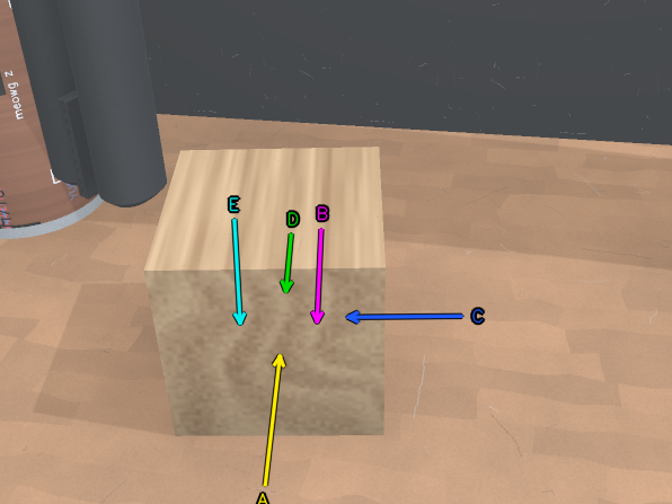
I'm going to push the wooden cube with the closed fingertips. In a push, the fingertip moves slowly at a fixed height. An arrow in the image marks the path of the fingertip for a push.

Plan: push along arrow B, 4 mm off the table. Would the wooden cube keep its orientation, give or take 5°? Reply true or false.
false
